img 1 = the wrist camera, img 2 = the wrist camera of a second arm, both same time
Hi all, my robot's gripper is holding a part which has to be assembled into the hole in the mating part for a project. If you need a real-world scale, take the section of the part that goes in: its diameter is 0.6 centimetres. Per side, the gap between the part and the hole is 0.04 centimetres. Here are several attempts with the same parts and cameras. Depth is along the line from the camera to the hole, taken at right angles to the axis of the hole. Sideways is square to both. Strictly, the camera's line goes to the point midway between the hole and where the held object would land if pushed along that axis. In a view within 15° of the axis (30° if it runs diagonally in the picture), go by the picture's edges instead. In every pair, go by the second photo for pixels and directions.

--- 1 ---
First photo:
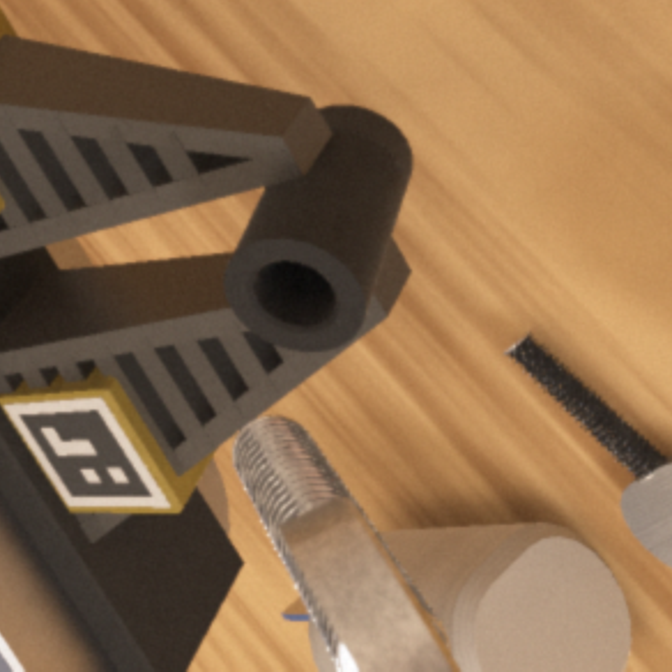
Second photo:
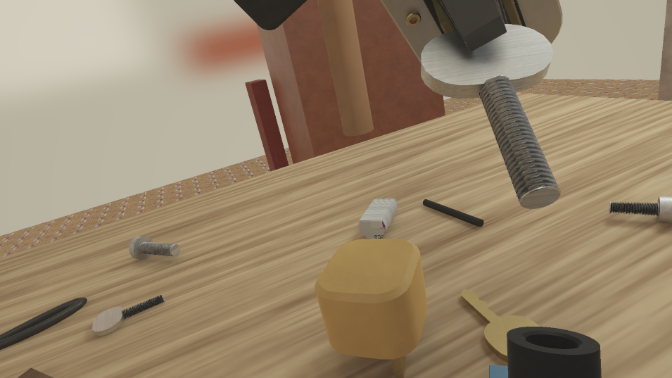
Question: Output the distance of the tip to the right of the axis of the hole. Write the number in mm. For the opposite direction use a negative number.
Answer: -1
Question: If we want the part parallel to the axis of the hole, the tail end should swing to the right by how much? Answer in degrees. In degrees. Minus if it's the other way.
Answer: +16
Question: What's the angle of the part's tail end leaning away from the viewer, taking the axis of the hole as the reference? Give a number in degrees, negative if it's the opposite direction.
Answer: +30
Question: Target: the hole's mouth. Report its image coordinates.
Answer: x=551, y=339

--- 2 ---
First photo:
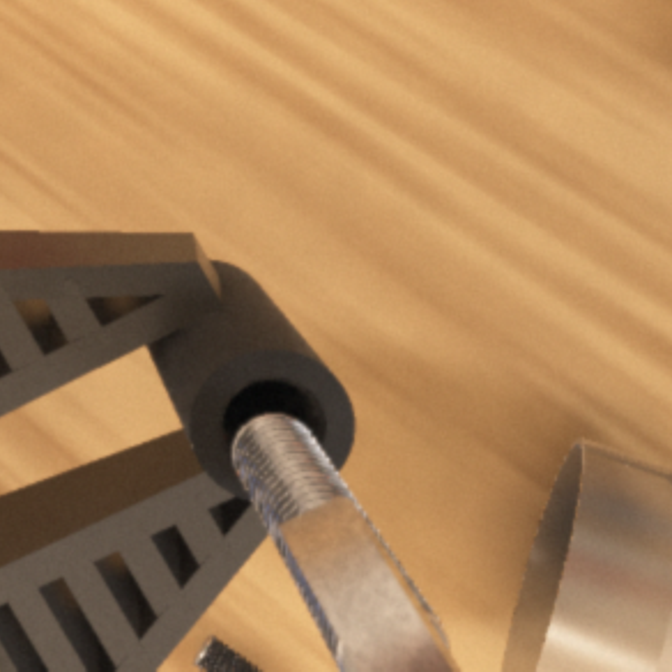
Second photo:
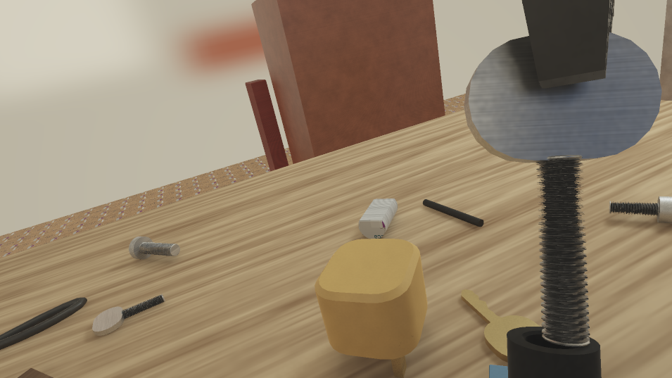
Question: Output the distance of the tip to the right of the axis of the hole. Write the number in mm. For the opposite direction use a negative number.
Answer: +2
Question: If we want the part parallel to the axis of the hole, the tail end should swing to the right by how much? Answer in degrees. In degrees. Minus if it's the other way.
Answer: 0
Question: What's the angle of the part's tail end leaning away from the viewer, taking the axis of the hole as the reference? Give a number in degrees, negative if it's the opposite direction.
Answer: 0
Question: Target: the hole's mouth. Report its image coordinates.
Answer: x=551, y=339

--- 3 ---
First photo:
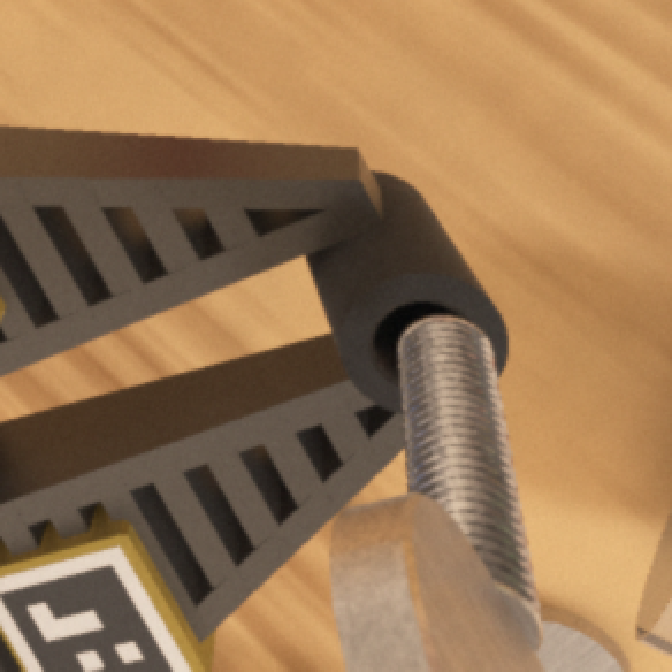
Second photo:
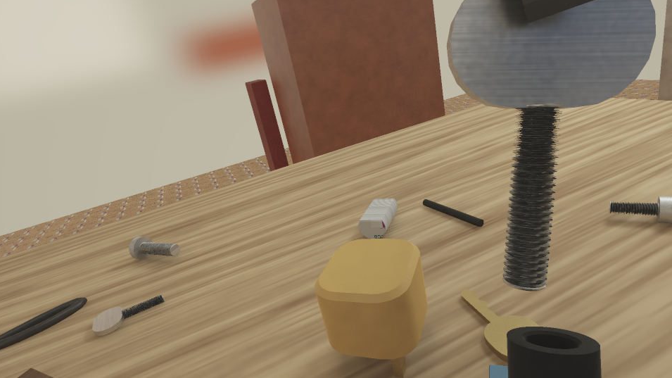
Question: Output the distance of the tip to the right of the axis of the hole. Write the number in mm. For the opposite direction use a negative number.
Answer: -3
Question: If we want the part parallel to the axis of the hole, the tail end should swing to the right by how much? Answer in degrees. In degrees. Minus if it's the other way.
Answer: -6
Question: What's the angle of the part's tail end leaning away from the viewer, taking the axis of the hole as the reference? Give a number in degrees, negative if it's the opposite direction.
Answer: -9
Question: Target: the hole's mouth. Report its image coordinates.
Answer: x=551, y=339

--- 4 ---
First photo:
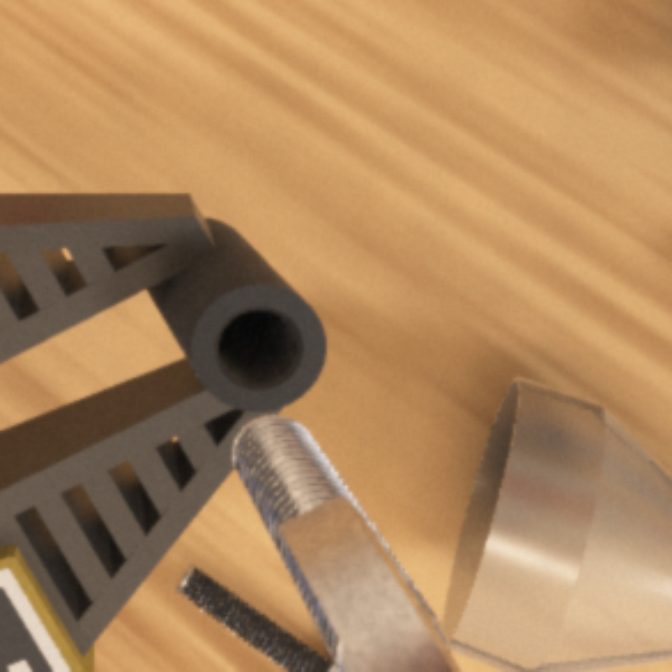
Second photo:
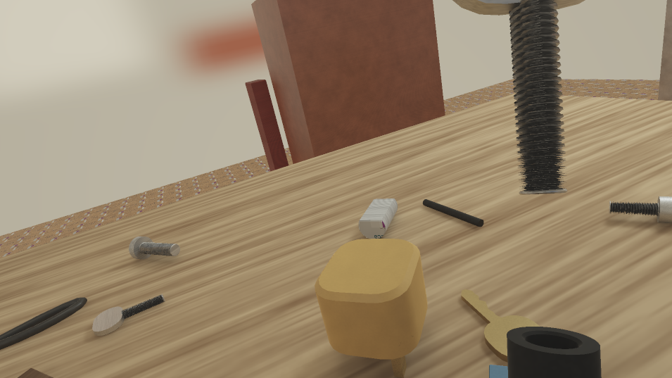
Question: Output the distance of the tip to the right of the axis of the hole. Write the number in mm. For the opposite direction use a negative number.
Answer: 0
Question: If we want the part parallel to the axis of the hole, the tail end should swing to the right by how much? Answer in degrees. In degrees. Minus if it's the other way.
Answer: +1
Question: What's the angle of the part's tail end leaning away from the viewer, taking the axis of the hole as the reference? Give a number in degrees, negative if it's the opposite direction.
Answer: -1
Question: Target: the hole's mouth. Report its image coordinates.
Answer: x=551, y=339

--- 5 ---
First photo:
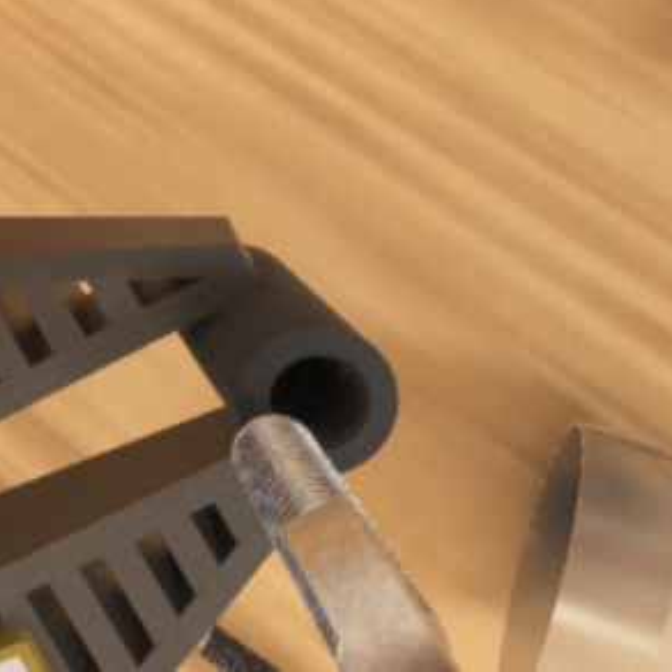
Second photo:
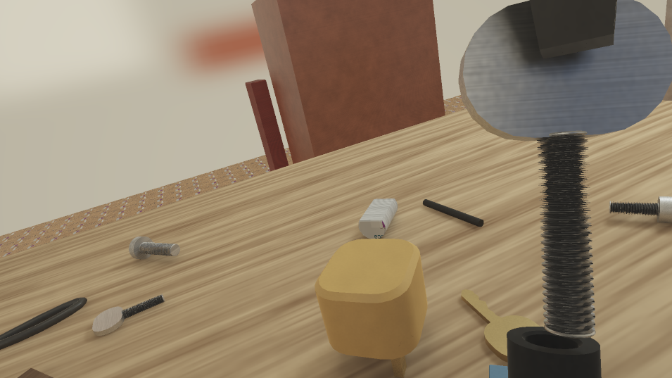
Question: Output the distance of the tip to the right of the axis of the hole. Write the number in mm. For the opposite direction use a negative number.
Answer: +2
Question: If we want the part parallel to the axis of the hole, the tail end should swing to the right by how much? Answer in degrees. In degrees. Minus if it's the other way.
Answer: 0
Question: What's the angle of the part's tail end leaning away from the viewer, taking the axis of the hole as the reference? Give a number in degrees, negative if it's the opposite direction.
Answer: -2
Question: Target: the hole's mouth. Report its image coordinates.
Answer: x=551, y=339
